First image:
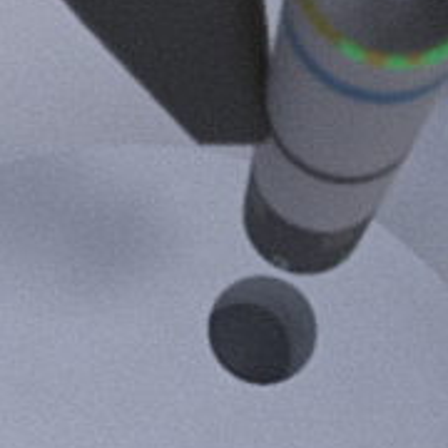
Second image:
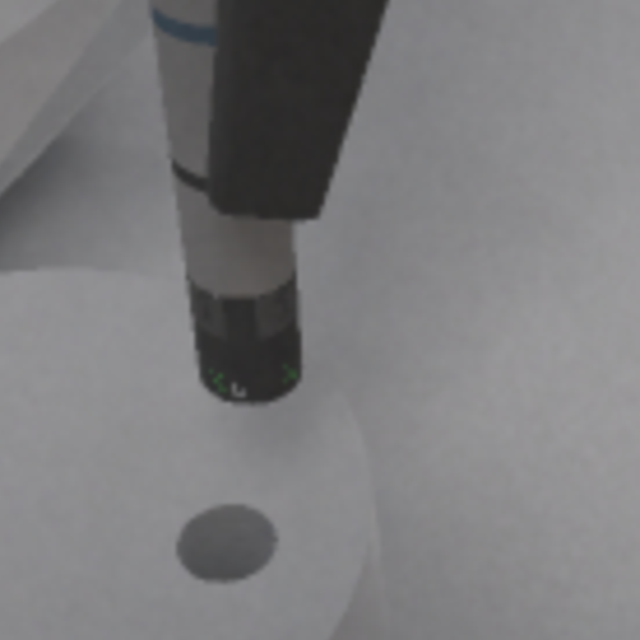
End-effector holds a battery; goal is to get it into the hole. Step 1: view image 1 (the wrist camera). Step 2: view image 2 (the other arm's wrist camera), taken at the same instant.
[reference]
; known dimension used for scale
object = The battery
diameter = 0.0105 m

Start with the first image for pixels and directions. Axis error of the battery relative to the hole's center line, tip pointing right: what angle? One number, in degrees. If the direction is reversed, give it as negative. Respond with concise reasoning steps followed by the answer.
Tip at [303, 216]
30 mm back along its center line: [354, 76]
If it were straight, that would be at [371, 117]
The difference has a component of 16.6 px left
At about 15.83 px/mm, that's 16.6 / 15.83 = 1.0 mm
Its rear end leans asin(1.0 / 30) = 2° that way, so its tip points right
So: +2
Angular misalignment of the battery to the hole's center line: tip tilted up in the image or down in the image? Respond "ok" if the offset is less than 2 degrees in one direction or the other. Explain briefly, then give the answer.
Tip at [303, 216]
30 mm back along its center line: [354, 76]
If it were straight, that would be at [371, 117]
The difference has a component of 40.8 px up in the image
At about 16.04 px/mm, that's 40.8 / 16.04 = 2.5 mm
Its rear end leans asin(2.5 / 30) = 5° that way, so its tip points down in the image
So: Down
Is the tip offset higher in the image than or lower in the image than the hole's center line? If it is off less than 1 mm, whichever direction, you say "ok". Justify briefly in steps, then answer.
Tip at [303, 216], hole at [262, 330]
Gap along the axis ≈ 26.0 mm
Pushed straight in, it lands at [268, 266]
Its miss has a component of 63.6 px up in the image
Scale that way ≈ 9.42 px/mm
Offset = 63.6 / 9.42 = 6.8 mm
So: Higher
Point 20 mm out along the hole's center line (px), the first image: [287, 304]
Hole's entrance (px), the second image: [227, 542]
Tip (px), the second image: [251, 373]
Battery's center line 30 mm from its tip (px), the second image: [225, 108]
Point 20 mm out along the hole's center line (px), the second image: [195, 423]
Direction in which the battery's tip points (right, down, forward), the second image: [-0.09, 0.63, 0.77]
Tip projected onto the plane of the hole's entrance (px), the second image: [284, 533]
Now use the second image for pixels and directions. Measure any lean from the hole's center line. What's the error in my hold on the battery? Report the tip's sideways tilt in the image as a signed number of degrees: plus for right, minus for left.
-5°
